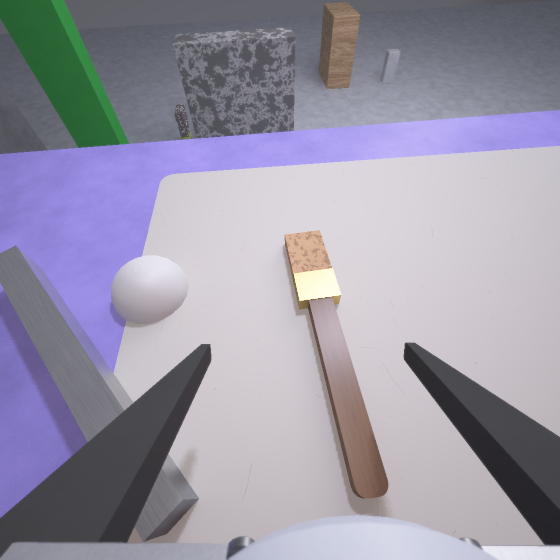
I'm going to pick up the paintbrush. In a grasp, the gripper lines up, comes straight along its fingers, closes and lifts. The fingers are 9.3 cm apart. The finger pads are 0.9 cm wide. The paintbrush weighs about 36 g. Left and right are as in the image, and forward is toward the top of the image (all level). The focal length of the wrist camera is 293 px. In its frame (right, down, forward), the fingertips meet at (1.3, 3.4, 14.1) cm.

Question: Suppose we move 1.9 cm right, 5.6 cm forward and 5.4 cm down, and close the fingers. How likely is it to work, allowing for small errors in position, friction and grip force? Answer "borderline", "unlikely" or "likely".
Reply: likely

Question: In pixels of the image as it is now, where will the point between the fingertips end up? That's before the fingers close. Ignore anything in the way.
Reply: (324, 306)

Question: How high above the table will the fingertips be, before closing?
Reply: 1.1 cm

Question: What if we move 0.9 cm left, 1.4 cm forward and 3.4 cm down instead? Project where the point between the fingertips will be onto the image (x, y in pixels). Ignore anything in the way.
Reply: (287, 351)

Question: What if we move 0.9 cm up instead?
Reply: (308, 343)

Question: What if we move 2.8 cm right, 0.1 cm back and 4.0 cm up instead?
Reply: (389, 310)

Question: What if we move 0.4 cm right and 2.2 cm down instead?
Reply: (313, 367)

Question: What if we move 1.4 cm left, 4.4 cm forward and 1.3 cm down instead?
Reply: (278, 290)

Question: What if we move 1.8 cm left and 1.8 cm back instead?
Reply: (269, 389)

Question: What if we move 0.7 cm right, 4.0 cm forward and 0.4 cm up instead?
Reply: (315, 278)

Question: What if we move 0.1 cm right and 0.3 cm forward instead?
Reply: (308, 345)
